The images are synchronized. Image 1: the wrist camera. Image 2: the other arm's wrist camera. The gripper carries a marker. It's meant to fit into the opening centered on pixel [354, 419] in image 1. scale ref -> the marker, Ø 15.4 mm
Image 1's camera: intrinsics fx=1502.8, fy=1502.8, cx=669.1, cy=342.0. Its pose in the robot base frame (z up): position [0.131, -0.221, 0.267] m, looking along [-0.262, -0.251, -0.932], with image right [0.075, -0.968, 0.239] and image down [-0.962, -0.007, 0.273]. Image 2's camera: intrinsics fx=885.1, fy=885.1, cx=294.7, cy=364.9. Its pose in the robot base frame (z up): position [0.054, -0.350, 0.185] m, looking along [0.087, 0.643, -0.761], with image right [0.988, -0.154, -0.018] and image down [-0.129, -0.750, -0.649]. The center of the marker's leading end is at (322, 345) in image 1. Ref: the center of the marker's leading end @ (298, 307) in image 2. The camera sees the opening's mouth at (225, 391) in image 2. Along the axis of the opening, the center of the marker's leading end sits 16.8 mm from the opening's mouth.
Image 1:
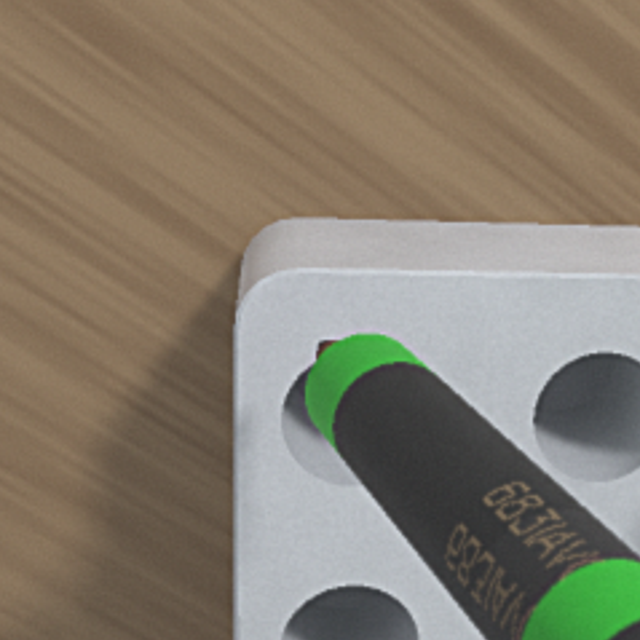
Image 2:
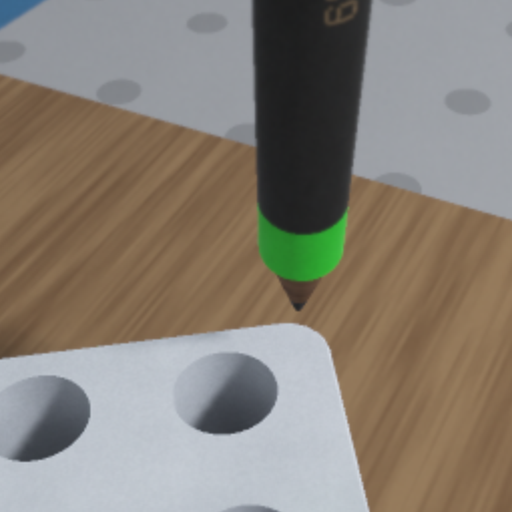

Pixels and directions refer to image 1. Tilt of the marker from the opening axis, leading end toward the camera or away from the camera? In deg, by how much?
Toward, 1.4 deg
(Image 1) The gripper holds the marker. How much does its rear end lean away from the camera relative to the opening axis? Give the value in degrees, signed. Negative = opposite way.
1.4
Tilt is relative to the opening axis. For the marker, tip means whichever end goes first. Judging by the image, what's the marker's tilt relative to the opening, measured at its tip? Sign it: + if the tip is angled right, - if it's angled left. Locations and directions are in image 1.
-12.7°
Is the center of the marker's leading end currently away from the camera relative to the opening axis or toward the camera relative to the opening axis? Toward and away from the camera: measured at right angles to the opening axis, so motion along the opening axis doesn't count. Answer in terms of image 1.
Toward
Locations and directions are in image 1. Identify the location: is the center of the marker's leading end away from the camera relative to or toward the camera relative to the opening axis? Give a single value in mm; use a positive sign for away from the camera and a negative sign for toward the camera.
-17
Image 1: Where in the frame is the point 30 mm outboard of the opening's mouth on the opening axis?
(364, 489)
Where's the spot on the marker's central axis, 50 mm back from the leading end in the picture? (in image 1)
(432, 462)
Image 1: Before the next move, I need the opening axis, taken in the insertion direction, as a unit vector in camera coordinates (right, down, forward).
[-0.24, -0.27, 0.93]
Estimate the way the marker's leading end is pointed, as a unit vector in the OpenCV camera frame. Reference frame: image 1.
[-0.45, -0.26, 0.85]
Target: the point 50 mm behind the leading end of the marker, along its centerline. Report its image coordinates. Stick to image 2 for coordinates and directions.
(305, 135)
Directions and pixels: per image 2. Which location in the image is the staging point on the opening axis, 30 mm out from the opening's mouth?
(212, 290)
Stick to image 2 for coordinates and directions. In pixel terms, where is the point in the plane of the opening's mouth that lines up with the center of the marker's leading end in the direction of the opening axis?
(299, 361)
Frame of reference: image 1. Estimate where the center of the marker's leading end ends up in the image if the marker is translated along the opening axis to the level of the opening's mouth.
(320, 315)
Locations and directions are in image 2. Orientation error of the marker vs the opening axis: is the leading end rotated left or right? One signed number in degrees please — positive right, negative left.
-1.2
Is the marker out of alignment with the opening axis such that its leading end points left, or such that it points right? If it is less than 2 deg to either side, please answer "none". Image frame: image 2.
none
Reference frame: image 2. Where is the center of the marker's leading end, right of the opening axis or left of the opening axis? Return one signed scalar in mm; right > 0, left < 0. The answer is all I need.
16
